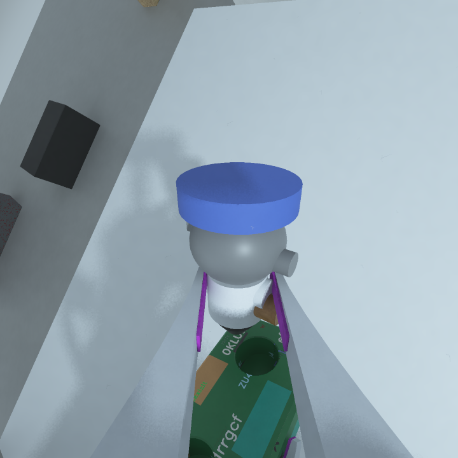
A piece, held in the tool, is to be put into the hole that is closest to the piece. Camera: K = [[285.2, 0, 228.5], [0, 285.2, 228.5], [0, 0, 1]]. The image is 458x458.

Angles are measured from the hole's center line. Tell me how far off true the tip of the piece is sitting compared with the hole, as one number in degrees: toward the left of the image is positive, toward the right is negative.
9°
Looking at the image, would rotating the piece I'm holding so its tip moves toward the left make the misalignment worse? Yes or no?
Yes
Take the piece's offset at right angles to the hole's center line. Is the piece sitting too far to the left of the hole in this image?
Yes
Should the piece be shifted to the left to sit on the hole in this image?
No
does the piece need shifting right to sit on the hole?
yes
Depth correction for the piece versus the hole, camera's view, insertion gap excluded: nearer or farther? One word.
nearer
